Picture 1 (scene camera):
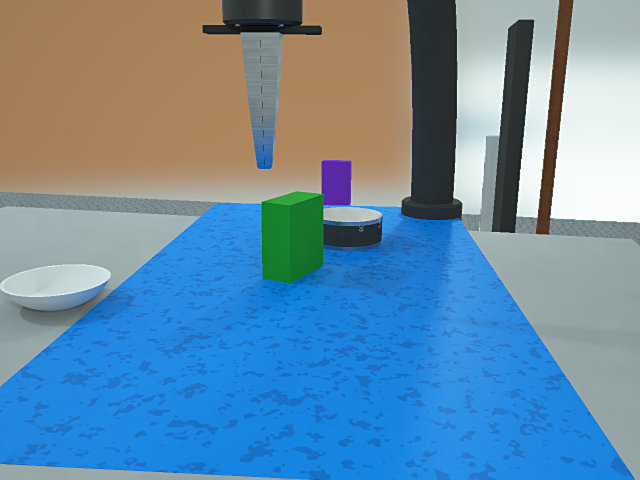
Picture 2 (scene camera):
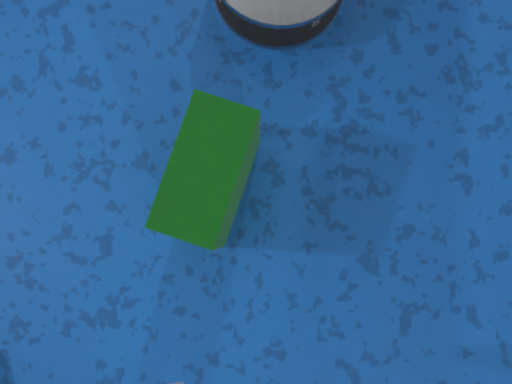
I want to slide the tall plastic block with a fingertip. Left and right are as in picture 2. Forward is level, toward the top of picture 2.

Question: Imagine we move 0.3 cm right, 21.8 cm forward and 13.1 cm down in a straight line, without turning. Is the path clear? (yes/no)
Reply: no
